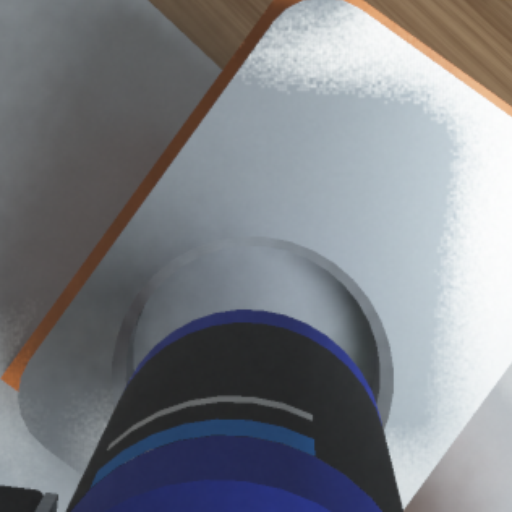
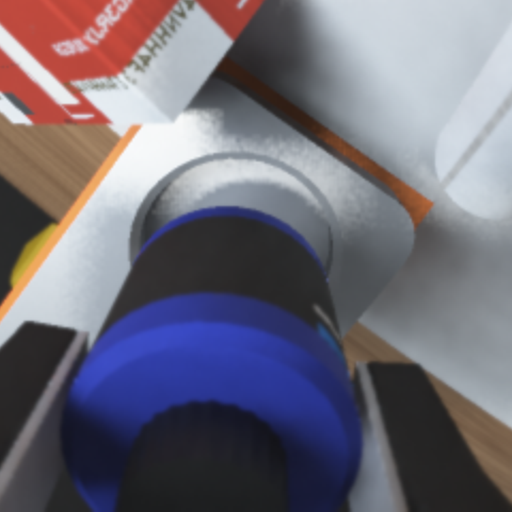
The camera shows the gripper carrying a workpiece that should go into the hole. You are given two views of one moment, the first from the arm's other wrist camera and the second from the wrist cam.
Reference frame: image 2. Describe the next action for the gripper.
It's lined up and straight, so slide it straight in.
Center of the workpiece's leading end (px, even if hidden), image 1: x=248, y=438
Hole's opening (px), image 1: x=251, y=377
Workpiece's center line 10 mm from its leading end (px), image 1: x=245, y=471
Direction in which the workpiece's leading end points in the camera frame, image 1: [0.04, 0.00, 1.00]
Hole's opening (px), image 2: x=235, y=255
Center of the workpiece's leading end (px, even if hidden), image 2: x=228, y=296
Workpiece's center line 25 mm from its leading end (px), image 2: x=221, y=356
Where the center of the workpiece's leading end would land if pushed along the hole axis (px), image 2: x=233, y=255
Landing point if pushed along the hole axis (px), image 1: x=254, y=377
